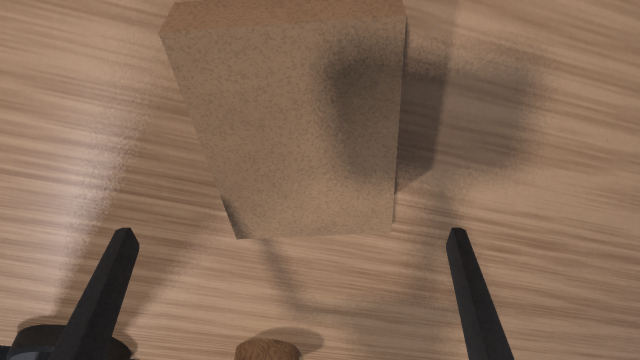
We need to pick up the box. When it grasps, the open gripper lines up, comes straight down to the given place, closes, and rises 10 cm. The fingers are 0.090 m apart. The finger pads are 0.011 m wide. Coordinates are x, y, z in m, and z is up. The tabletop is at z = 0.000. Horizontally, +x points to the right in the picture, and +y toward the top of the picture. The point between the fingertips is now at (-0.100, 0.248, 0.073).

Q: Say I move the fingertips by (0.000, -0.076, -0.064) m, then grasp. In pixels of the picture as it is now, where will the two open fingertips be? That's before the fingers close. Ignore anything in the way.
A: (217, 220) and (391, 220)

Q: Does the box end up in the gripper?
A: No

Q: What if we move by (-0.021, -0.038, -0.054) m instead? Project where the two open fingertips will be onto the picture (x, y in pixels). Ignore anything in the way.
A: (149, 185) and (356, 185)

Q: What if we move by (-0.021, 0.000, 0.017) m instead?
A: (35, 288) and (378, 288)

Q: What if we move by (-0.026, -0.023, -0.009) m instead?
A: (86, 253) and (350, 254)
